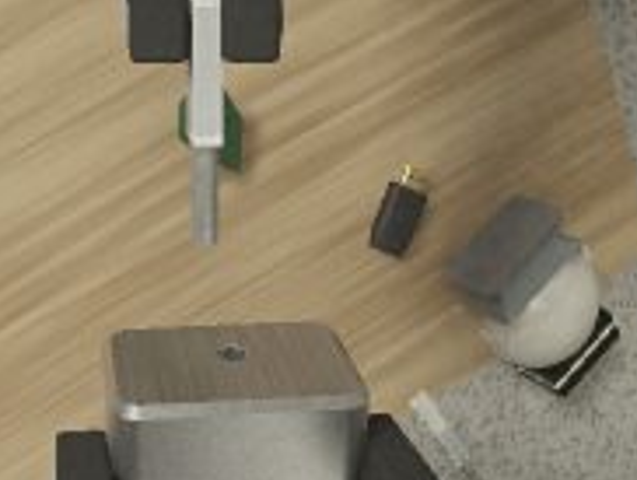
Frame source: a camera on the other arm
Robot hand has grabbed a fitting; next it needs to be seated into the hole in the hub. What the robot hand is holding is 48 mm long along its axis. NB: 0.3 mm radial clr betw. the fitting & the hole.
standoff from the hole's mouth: 16.2 mm
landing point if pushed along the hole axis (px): x=203, y=346
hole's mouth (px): x=233, y=353
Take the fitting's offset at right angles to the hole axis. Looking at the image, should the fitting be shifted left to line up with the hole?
No
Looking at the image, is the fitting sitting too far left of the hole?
Yes
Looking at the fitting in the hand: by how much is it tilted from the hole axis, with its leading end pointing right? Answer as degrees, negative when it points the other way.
0
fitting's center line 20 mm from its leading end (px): x=203, y=98
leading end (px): x=204, y=240
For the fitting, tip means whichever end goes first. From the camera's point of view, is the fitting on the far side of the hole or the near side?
The far side
